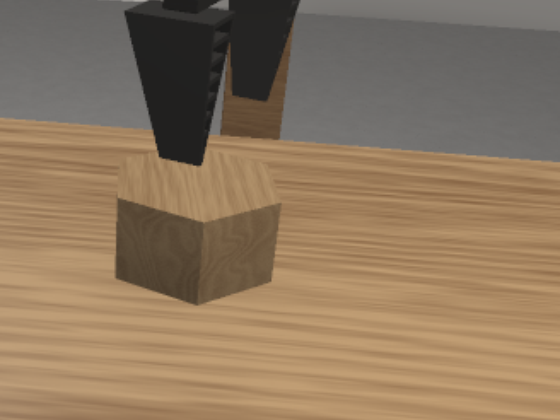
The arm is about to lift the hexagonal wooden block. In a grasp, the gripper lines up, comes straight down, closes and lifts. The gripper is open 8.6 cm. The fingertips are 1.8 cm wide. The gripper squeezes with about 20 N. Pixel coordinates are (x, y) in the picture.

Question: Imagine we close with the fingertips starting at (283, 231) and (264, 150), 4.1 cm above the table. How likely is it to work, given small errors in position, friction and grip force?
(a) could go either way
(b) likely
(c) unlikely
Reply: a
